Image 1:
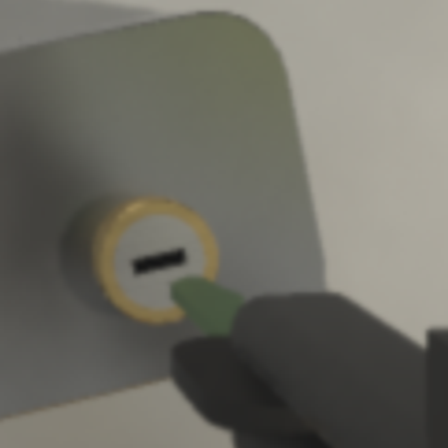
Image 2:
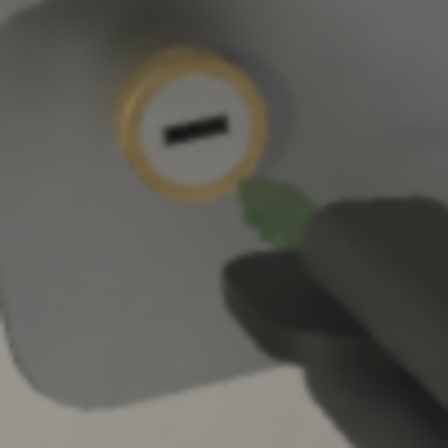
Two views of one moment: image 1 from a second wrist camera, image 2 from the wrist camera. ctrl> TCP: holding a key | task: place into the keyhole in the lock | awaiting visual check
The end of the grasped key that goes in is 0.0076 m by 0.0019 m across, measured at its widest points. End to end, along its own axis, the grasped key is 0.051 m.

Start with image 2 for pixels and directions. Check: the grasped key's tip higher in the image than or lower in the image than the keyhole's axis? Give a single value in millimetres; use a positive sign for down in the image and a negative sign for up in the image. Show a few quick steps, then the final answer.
Tip at (248, 186), keyhole at (196, 130)
Gap along the axis ≈ 20.2 mm
Pushed straight in, it lands at (201, 133)
Its miss has a component of 4.0 px down in the image
Scale that way ≈ 8.21 px/mm
Offset = 4.0 / 8.21 = 0.5 mm
Answer: +0.5
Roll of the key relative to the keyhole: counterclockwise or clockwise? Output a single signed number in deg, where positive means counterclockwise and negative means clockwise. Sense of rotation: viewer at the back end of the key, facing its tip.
-10
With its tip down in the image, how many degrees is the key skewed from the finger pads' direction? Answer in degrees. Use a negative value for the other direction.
0
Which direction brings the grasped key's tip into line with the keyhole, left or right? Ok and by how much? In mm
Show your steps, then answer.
Tip at (248, 186), keyhole at (196, 130)
Gap along the axis ≈ 20.2 mm
Pushed straight in, it lands at (201, 133)
Its miss has a component of 5.0 px right
Scale that way ≈ 8.13 px/mm
Offset = 5.0 / 8.13 = 0.6 mm
Answer: 0.6 mm left
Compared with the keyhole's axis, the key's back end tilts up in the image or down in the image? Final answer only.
up
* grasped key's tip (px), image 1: (191, 283)
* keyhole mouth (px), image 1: (159, 261)
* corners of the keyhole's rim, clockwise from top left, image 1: (130, 259), (184, 247), (187, 264), (134, 276)
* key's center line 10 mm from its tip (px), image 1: (213, 303)
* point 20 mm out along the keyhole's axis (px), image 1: (195, 286)
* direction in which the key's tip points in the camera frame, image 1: [-0.15, -0.01, 0.99]
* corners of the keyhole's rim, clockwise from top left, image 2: (161, 127), (226, 113), (230, 132), (164, 147)
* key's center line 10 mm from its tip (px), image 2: (275, 210)
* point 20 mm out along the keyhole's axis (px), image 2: (243, 181)
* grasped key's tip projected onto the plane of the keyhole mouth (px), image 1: (155, 258)
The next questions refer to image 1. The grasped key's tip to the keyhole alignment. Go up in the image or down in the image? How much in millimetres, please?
0.5 mm down
